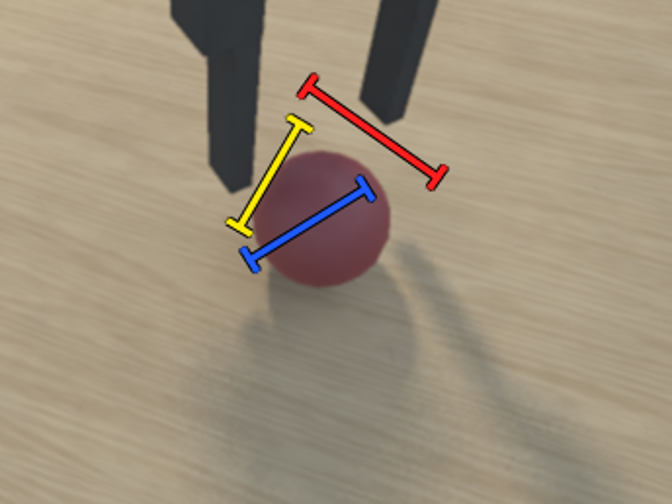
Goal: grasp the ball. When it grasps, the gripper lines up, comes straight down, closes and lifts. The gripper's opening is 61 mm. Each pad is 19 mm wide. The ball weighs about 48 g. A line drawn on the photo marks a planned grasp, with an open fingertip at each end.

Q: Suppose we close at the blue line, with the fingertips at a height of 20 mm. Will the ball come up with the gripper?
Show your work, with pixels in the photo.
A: Open fingertips: (249, 259) and (365, 188)
Way in: clear.
The fingers overlap it by 34 mm from their tips.
Width at the pads: 53 mm
Once gripped, the pads press on it head-on.
Weight: about 48 g
Center of mass: (320, 218), 4 mm horizontally from the middle of where it's gripped
The pads can hold that.
Answer: Yes
